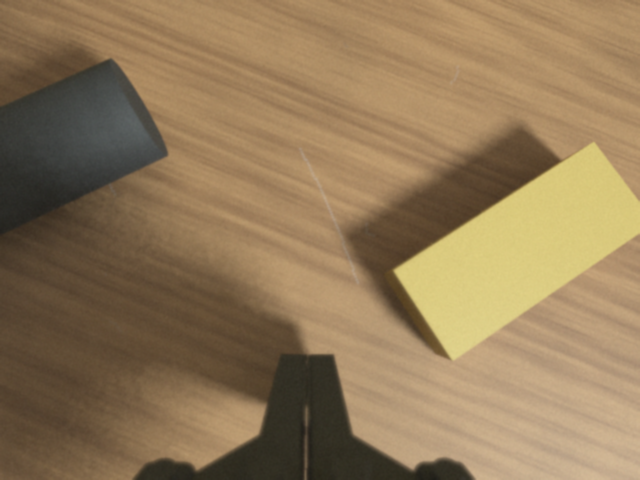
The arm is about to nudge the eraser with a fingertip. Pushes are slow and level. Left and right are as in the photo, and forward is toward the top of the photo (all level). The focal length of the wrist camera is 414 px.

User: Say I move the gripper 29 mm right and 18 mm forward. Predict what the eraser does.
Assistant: It slides along with almost no turn.
